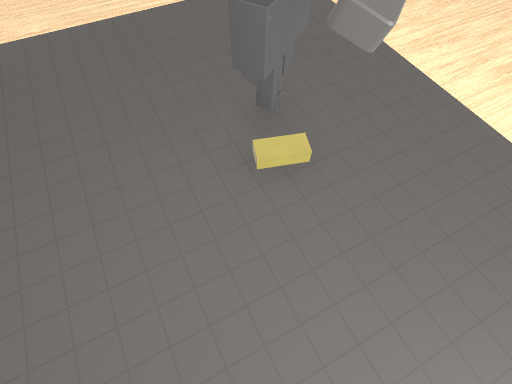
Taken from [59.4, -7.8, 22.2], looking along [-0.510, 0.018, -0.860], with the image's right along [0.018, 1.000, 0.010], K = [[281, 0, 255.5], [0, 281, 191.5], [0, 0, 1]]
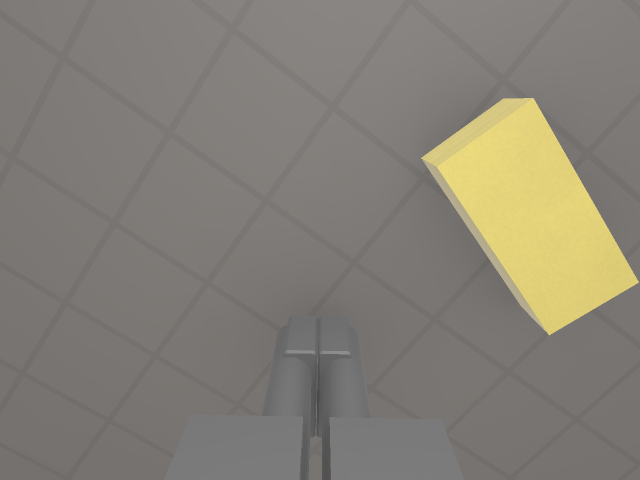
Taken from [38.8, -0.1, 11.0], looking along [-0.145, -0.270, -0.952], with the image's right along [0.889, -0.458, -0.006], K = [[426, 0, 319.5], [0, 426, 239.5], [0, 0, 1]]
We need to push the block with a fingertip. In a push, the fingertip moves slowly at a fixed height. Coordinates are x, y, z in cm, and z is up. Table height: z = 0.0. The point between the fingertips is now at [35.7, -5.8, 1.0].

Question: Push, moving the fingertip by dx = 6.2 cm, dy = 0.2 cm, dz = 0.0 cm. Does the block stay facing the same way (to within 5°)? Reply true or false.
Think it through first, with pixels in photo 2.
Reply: The push goes from [317, 355] to [534, 251].
In photo 2, it goes mostly right.
The center of mass is at [526, 218]. Projected to the push's height, it's at [530, 220].
The push's line passes below the center of mass.
Pushing right, below the center of mass, turns it counterclockwise.
Answer: false
